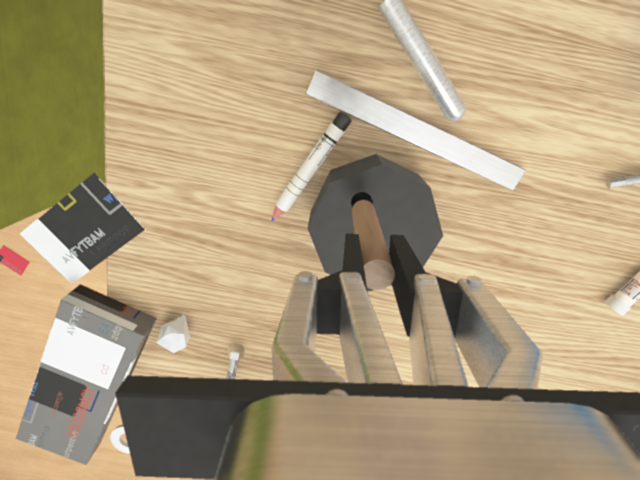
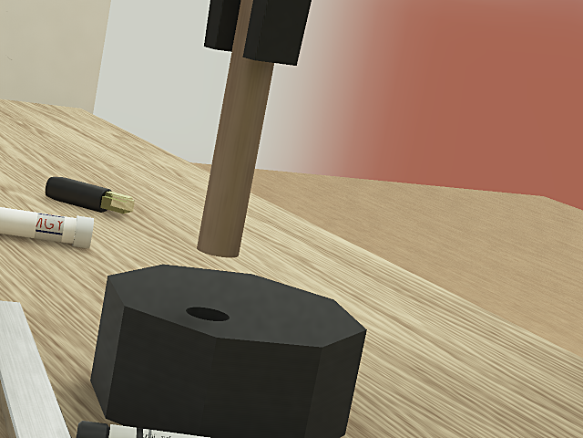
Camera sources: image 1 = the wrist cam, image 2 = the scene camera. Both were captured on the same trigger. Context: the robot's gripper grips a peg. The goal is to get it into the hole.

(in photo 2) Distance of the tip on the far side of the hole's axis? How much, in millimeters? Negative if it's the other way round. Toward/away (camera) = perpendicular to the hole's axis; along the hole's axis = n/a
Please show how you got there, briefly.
Photo 2: tip at (217, 251), hole at (207, 314)
Photo 1: tip at (363, 211), hole at (361, 202)
Let g be the gap along the axis, d the offset away from photo 2's camera, and s the offset to the right in photo 2
s ≈ -0.4 mm
In photo 2 it looks 19.9 mm out along the axis: 0.96 g + 0.27 d = 19.9
In photo 1 it looks 5.1 mm out along the axis: 0.3 g + 0.79 d + 0.54 s = 5.1
Solving: g = 21.1 mm, d = -1.3 mm
So: -1.3

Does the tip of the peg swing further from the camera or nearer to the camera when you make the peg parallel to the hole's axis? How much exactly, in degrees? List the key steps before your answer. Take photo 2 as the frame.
If it were straight, the peg would be seen about 77° from end-on
It's seen about 77° from end-on
Its tail end leans 77 - 77 = 0°
So: 0°
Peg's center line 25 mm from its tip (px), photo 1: (366, 225)
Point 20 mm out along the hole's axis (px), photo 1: (364, 212)
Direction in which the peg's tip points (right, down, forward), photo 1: [0.03, -0.38, 0.92]
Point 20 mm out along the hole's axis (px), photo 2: (218, 254)
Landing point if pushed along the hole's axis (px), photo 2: (206, 314)
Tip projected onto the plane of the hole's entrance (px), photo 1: (360, 201)
